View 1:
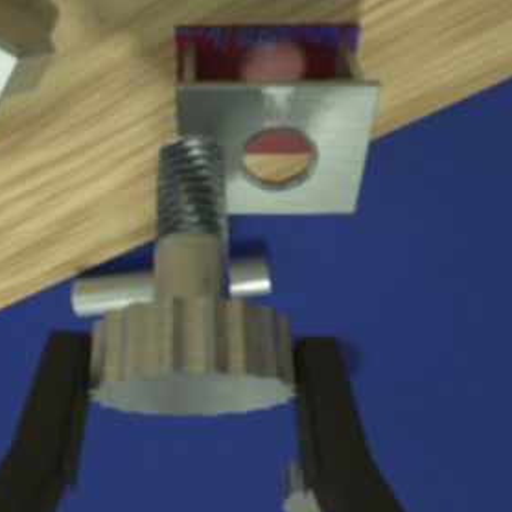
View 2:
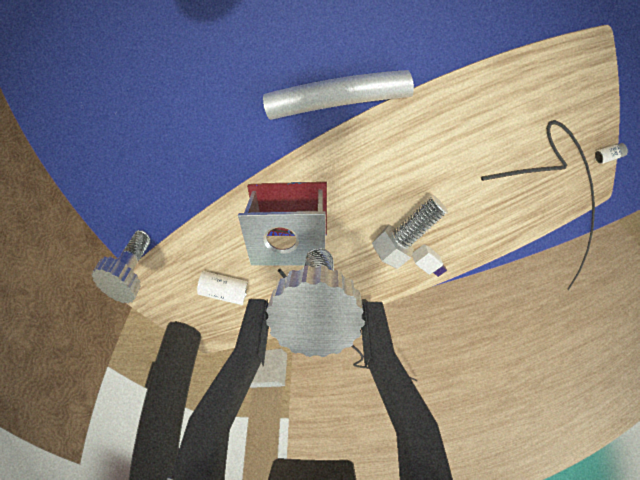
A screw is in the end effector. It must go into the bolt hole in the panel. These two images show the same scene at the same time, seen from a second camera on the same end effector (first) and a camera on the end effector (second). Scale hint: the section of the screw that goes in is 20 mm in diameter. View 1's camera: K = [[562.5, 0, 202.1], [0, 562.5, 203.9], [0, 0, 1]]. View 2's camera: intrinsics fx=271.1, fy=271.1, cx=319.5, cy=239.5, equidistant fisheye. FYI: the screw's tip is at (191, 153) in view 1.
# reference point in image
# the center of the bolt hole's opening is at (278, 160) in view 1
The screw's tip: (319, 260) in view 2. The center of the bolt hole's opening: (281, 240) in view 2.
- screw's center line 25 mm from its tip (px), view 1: (191, 229)
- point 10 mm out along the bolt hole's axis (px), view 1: (281, 180)
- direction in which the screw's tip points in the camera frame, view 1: [-0.02, -0.86, 0.50]
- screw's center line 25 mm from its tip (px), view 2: (318, 278)
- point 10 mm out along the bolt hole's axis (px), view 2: (279, 250)
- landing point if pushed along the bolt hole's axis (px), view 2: (319, 250)
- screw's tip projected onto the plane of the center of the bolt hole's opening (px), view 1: (191, 135)
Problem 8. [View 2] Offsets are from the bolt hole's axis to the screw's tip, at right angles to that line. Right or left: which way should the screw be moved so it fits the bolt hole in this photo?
left
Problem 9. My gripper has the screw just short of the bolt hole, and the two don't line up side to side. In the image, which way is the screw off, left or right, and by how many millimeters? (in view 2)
Right, 28.0 mm
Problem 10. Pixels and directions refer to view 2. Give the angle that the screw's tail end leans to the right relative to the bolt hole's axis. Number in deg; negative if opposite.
-3
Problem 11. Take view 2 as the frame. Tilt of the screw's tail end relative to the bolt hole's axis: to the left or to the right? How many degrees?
3 degrees left
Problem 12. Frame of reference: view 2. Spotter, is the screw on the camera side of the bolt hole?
No
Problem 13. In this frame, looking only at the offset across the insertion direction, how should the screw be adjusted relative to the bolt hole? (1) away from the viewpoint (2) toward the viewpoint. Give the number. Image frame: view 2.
2
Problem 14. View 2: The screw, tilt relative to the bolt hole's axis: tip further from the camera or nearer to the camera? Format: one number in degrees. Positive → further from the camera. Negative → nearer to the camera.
19
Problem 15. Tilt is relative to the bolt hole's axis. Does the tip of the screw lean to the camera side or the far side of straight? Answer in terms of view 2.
It leans to the far side, by 19°.
